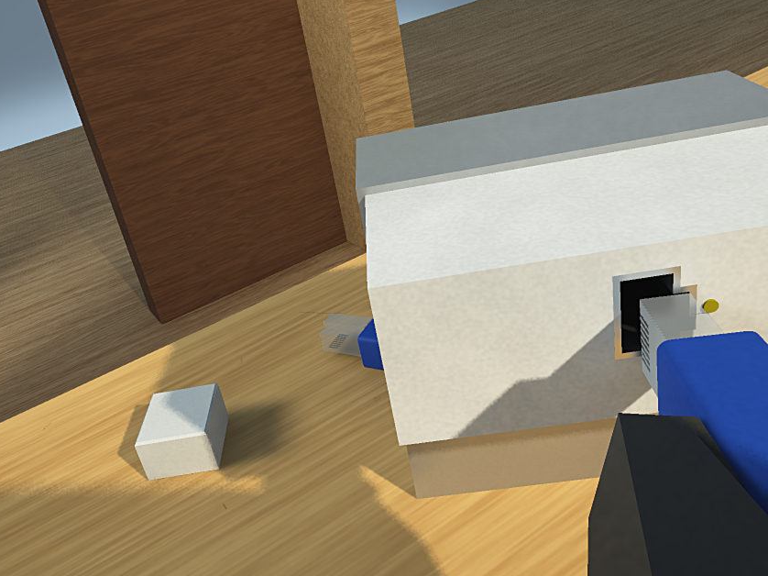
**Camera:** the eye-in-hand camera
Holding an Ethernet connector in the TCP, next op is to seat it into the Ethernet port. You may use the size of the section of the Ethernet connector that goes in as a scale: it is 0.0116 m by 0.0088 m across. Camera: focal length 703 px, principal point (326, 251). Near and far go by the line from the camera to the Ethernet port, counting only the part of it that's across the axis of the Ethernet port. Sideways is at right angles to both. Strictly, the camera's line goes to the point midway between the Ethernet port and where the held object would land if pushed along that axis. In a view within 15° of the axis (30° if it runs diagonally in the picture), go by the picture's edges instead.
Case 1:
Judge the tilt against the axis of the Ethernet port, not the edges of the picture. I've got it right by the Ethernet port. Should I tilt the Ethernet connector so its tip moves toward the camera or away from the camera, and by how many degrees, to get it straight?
Tip toward the camera, 5°
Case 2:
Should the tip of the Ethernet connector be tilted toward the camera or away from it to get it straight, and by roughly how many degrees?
Toward the camera, 5°
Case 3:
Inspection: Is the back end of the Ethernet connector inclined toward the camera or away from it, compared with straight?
The back end is inclined 5° toward the camera.
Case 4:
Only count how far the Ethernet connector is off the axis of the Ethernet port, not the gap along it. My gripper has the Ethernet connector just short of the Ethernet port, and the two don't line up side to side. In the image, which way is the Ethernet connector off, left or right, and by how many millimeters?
Right, 0.6 mm
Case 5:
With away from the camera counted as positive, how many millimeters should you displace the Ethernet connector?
-3.5 mm
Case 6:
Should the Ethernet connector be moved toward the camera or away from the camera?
toward the camera
